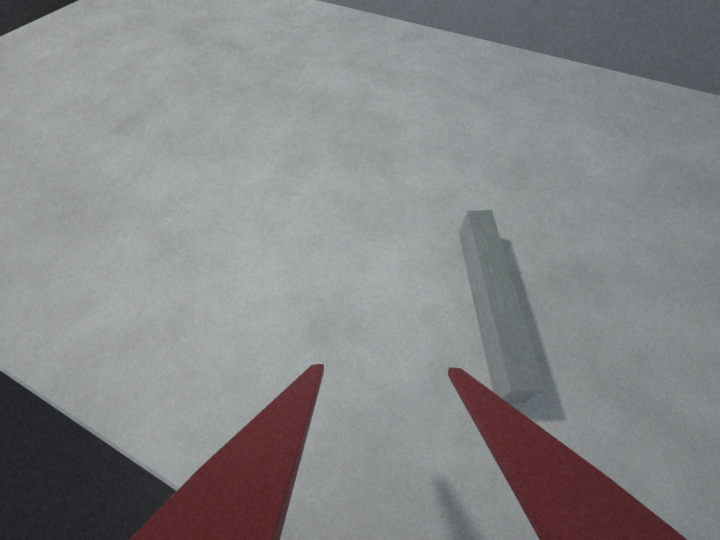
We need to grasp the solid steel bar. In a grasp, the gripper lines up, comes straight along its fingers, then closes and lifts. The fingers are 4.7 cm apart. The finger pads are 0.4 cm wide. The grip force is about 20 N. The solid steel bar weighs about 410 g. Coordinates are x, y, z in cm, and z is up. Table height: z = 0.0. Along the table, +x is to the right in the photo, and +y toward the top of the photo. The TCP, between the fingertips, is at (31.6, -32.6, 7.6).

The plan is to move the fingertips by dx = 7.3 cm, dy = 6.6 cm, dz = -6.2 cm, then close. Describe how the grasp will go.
It's held firmly, and lifts cleanly.

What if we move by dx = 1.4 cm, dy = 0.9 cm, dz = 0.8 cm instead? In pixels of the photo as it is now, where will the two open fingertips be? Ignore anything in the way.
(361, 338) and (487, 341)

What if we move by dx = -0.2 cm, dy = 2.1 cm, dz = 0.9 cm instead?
(321, 307) and (441, 310)
